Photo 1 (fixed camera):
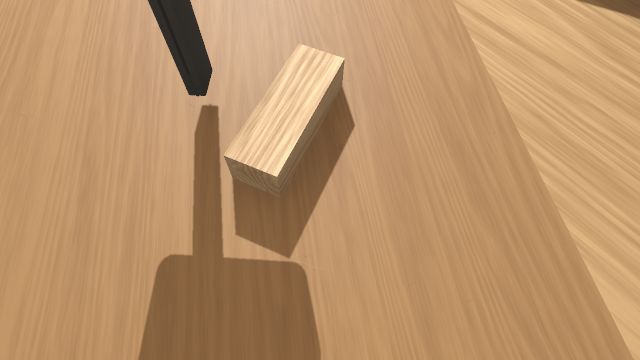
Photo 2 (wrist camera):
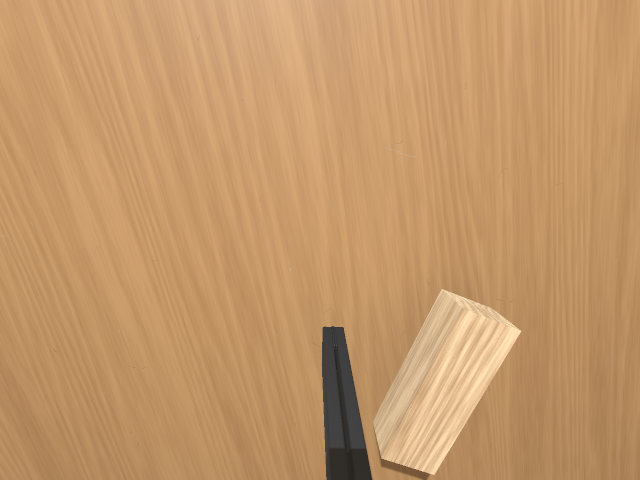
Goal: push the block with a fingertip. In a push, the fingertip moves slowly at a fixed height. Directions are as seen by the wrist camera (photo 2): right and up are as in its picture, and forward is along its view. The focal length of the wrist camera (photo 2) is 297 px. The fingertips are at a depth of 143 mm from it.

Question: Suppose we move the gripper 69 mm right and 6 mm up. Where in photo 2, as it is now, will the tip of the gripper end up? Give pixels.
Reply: [476, 333]

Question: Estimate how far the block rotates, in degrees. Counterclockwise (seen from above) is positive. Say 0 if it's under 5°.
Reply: -32
